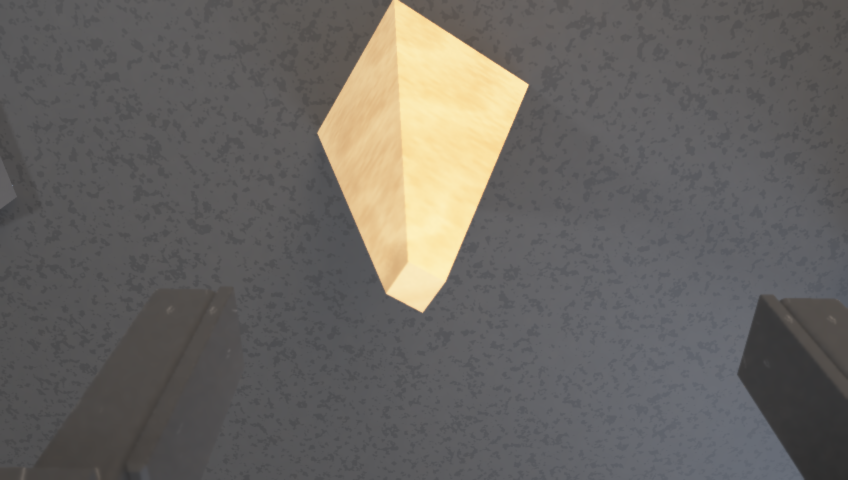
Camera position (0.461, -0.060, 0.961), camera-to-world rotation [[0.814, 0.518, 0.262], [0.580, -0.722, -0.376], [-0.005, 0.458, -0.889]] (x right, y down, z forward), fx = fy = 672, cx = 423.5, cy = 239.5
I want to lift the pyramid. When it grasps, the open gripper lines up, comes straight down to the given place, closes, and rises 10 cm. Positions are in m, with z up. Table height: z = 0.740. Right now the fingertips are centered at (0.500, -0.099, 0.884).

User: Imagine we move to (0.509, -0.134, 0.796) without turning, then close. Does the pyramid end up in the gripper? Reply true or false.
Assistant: false
